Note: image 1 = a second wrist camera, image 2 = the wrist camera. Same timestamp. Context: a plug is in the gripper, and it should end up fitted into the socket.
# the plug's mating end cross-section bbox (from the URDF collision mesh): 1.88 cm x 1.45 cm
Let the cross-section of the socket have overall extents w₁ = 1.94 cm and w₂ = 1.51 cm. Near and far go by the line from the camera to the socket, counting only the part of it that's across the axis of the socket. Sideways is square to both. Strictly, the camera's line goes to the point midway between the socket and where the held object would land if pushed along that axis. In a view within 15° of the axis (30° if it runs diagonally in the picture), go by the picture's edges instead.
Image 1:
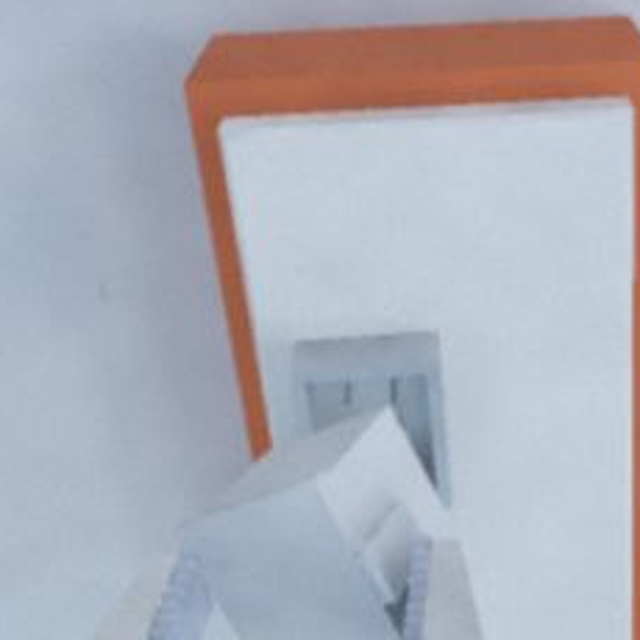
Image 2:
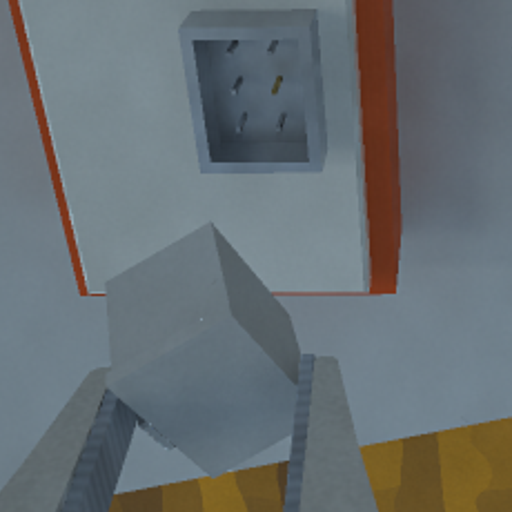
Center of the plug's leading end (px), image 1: x=373, y=506
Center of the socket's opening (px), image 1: x=373, y=443
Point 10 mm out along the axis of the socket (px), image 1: x=371, y=487
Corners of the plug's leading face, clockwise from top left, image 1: x=271, y=448, x=390, y=403, x=474, y=564, x=357, y=601
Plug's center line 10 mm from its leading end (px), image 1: x=334, y=556
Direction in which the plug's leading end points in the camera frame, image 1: [0.20, -0.36, 0.91]
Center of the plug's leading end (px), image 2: x=201, y=297
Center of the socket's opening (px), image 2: x=252, y=103
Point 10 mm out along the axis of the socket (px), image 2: x=239, y=131
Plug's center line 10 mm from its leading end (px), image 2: x=212, y=352
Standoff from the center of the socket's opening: 32 mm
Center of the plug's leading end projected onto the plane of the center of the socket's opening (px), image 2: x=248, y=180
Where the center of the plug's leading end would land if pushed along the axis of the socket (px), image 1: x=380, y=356

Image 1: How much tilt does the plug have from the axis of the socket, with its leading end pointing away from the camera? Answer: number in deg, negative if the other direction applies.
5

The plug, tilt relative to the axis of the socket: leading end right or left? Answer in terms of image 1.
Right

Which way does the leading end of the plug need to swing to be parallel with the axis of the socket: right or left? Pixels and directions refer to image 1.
Left

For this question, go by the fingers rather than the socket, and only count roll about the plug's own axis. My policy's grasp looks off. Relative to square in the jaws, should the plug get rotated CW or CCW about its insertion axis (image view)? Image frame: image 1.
CW

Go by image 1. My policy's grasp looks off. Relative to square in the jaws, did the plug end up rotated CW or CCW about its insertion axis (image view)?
CCW

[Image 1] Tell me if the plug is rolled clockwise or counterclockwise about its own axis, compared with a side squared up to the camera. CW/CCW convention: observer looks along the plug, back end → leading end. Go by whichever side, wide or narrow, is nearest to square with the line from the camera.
Clockwise

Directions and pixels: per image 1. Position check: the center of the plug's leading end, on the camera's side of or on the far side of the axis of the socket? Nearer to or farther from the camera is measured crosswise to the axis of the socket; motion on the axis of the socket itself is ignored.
Camera's side

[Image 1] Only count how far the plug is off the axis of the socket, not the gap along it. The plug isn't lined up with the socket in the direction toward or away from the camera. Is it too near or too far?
Too near

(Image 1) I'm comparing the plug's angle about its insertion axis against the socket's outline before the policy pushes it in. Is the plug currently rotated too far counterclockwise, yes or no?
Yes.
